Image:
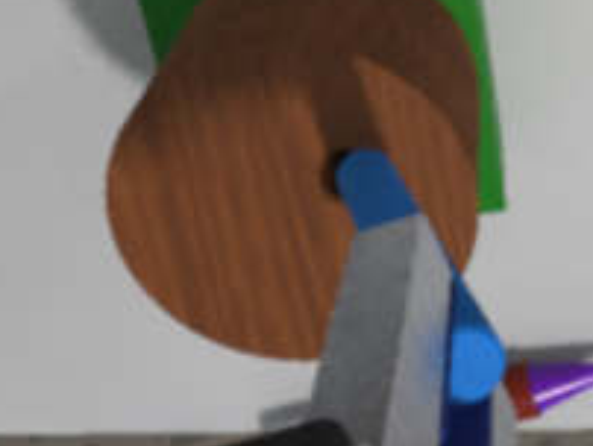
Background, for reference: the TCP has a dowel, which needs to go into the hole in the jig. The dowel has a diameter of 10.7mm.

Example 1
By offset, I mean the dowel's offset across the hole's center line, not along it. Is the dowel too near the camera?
Yes
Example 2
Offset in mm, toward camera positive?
4 mm
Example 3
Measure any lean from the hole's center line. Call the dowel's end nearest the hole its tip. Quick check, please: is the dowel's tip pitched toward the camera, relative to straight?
No
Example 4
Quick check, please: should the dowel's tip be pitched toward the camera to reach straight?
Yes
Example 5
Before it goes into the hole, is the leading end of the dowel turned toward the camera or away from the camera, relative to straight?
away
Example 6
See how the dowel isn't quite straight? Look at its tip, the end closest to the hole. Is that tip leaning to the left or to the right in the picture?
Left
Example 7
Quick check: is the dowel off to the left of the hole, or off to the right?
It's off to the right.
